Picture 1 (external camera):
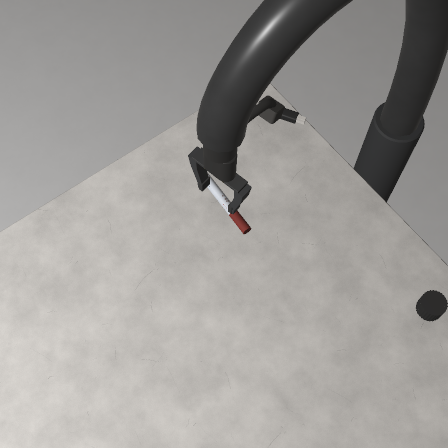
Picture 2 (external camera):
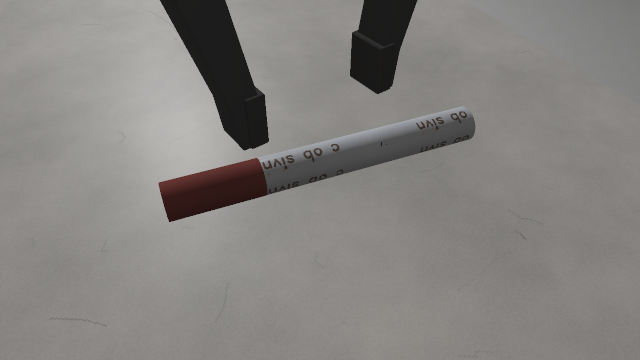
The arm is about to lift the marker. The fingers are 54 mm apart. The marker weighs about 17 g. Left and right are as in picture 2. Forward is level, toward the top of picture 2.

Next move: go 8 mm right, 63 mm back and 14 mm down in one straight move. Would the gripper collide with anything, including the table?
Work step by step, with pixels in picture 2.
Path of the gripper's tip: (313, 106) to (333, 246)
Height above the table: 30 mm to 16 mm
Nothing is in the way.
Answer: No
